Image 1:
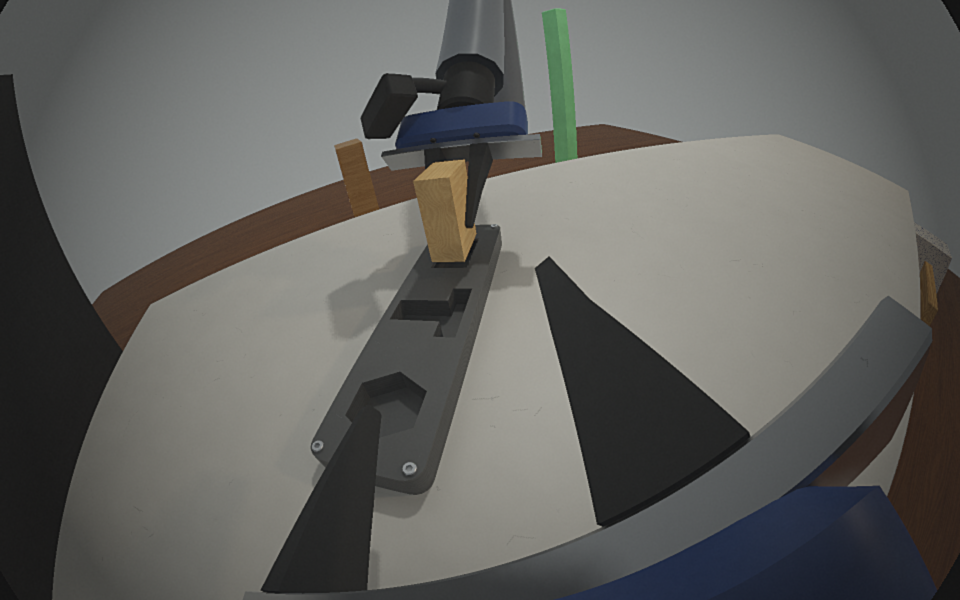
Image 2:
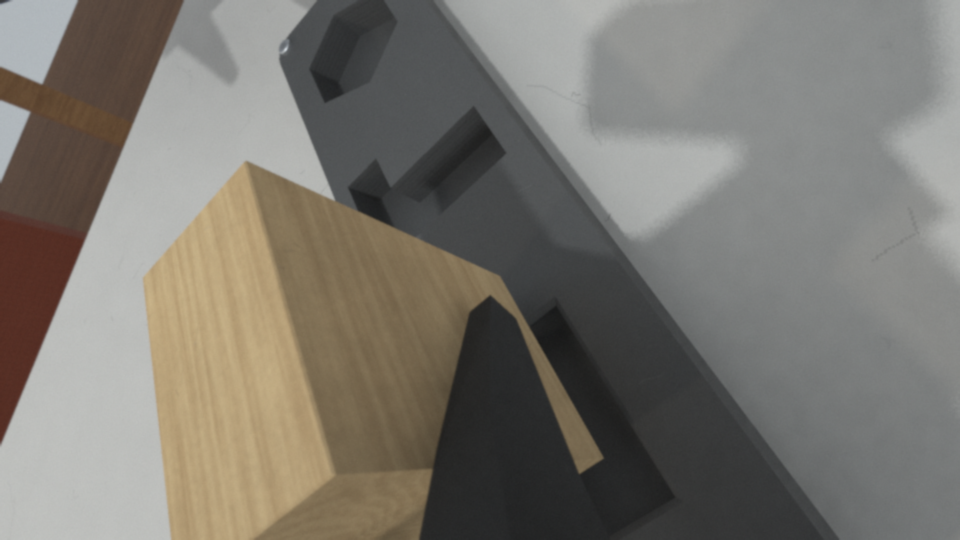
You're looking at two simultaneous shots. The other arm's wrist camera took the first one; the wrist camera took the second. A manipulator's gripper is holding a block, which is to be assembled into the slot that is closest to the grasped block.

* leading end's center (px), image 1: [455, 247]
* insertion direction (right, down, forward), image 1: [0.13, 0.81, 0.58]
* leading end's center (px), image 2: [501, 391]
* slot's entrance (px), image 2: [556, 425]
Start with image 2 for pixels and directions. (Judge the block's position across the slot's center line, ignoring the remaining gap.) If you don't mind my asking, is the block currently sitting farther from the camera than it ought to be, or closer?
farther
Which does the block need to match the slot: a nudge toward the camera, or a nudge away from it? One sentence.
It needs a nudge toward the camera.
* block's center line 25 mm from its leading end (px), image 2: [417, 380]
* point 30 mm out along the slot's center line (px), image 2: [469, 422]
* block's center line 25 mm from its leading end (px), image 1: [449, 215]
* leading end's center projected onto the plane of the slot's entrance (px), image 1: [457, 258]
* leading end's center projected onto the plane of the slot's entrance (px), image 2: [524, 394]
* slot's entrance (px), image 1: [456, 252]
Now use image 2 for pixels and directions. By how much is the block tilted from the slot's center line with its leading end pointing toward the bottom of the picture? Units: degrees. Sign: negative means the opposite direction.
0
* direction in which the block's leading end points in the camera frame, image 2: [0.55, 0.26, 0.79]
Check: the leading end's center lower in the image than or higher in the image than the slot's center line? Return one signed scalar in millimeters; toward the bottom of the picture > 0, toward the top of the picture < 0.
-5.5
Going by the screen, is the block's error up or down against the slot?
The error is up on the screen.
